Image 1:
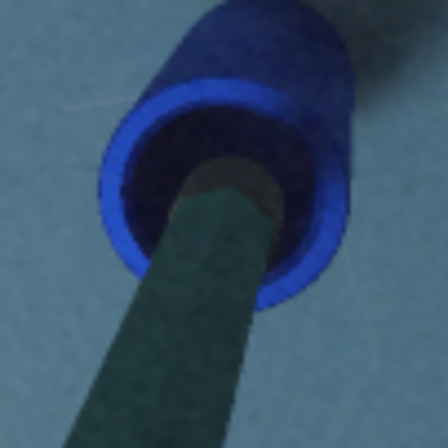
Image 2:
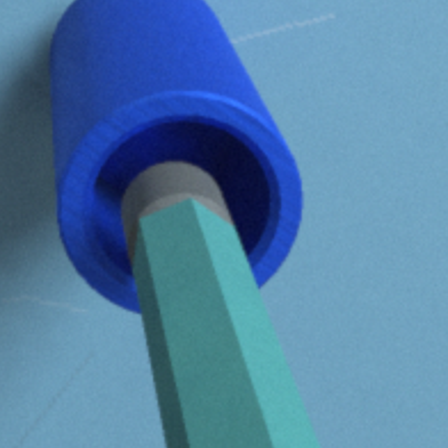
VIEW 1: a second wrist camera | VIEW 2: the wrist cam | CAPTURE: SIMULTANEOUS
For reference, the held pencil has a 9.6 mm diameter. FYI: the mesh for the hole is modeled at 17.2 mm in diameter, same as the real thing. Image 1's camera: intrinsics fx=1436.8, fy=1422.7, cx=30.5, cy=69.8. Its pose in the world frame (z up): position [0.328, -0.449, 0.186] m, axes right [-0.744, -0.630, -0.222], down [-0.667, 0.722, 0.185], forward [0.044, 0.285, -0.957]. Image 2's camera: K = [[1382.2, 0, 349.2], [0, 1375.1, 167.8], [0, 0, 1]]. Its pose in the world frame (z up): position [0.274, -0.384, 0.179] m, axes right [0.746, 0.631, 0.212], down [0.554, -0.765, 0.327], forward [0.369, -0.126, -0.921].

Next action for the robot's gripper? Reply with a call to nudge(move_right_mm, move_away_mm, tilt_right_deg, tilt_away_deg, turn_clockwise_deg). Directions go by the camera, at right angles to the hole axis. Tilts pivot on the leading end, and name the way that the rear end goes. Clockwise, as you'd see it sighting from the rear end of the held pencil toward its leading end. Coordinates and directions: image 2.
nudge(0.9, 0.7, 0, 0, 0)
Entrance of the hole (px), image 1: (221,197)
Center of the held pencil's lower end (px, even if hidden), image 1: (232,203)
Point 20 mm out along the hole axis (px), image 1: (197,264)
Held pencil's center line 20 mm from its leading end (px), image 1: (208,272)
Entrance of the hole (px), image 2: (182,209)
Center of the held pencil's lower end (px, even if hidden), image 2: (171,206)
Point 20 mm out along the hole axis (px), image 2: (207,295)
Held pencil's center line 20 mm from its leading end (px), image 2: (195,291)
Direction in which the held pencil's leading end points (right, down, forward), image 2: [-0.22, -0.32, 0.92]
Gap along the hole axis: 0 mm
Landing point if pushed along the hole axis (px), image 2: (171,205)
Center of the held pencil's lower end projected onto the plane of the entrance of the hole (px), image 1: (232,202)
